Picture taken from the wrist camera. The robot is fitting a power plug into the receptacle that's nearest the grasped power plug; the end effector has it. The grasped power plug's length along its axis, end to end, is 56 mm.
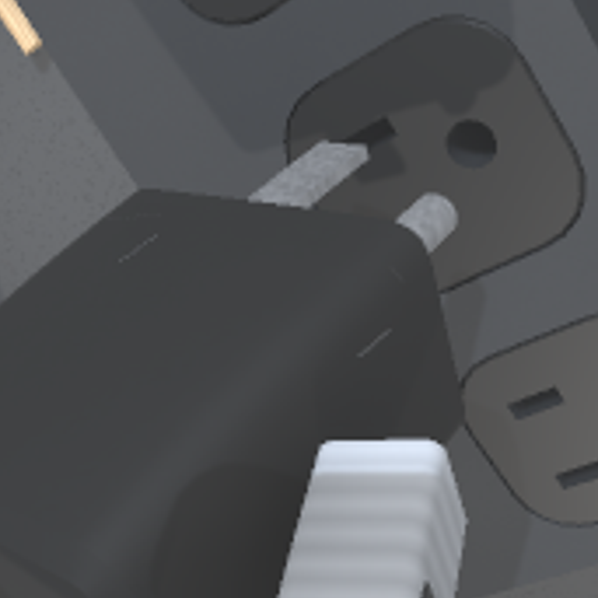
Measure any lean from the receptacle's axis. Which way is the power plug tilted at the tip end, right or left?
Right

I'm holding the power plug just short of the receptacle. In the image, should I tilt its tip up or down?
Down

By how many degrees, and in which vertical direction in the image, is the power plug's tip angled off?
7° up

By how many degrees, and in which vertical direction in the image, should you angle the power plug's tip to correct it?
7° down

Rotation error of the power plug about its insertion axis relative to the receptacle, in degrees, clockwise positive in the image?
+26

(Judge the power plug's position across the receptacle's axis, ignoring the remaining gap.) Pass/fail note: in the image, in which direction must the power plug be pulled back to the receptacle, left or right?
Right

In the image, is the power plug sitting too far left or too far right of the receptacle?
Left

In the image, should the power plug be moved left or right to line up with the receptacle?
Right
